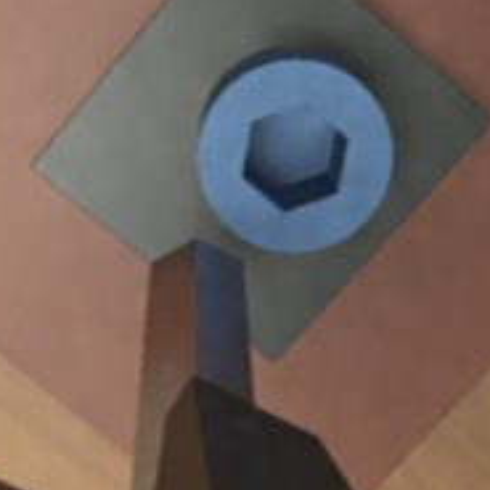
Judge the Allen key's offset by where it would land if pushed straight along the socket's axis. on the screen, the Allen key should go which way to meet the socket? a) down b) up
b
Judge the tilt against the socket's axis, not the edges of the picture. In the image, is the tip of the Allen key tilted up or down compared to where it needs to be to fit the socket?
up
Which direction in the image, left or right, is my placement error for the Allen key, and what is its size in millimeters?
Left, 9.0 mm
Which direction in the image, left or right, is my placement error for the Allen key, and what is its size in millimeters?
Left, 9.0 mm
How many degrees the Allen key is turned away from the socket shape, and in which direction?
11° counterclockwise
